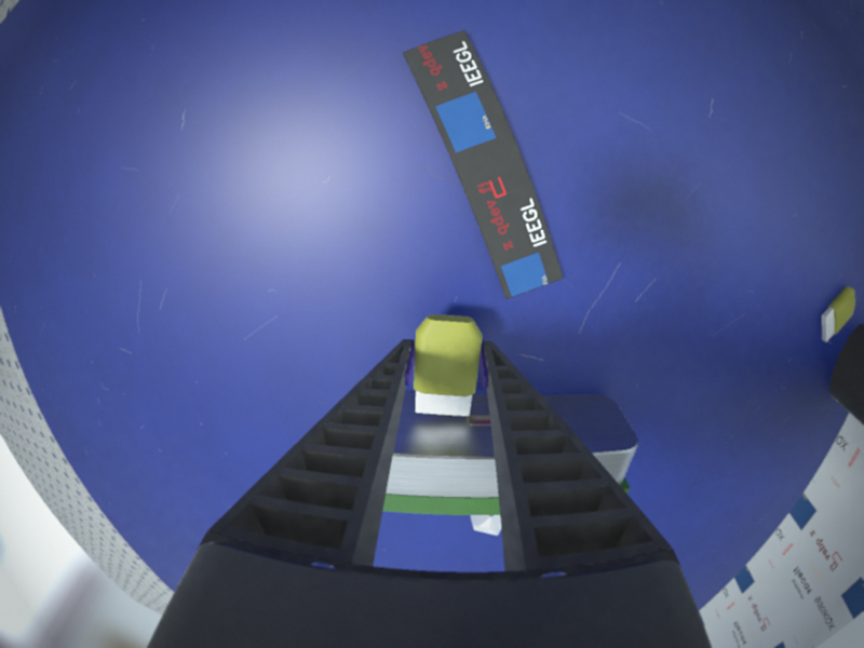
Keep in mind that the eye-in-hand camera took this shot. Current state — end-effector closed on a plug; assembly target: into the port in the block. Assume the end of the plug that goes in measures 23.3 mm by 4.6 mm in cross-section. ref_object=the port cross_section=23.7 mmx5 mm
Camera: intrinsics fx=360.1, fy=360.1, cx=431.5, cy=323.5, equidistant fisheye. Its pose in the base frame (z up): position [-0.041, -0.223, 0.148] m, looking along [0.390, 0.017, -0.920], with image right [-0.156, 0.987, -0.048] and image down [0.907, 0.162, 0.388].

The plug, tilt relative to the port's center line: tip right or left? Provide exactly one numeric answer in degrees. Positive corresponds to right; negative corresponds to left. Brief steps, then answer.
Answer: Tip at [442, 411]
30 mm back along its center line: [447, 349]
If it were straight, that would be at [444, 350]
The difference has a component of 3.3 px right
At about 2.52 px/mm, that's 3.3 / 2.52 = 1.3 mm
Its tail end leans asin(1.3 / 30) = 2° that way, so its tip points left
So: -2

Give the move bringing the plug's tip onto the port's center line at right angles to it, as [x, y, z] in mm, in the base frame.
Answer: [-3.5, 23.5, 0.9]

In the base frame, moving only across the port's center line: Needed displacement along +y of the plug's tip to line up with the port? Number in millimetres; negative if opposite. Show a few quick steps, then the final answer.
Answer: Move right ≈ 23.7 mm, along [-0.15, 0.99, 0.09]
Move farther from the camera ≈ 1.2 mm, along [-0.01, 0.09, -1.00]
y: 23.7 × 0.99 + 1.2 × 0.09 = 23.6 mm
So: 23.6

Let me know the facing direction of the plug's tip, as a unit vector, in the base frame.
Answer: [0.99, 0.10, 0.02]

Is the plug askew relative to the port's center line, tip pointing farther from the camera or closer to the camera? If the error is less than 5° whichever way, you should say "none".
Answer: none

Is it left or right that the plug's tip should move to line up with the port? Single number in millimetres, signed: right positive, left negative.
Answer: 23.7

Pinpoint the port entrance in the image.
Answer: [496, 420]

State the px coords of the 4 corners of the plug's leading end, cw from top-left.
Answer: [416, 406], [469, 410], [469, 416], [415, 412]

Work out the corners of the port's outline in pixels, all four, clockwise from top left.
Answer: [469, 416], [521, 417], [523, 423], [469, 423]

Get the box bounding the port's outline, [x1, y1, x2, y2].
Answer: [469, 416, 523, 423]

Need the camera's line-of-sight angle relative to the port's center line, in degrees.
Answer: 52°

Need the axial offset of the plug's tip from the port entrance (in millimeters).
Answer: 3.8 mm

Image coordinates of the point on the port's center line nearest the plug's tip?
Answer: [496, 413]

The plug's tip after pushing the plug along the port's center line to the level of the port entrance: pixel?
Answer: [442, 418]
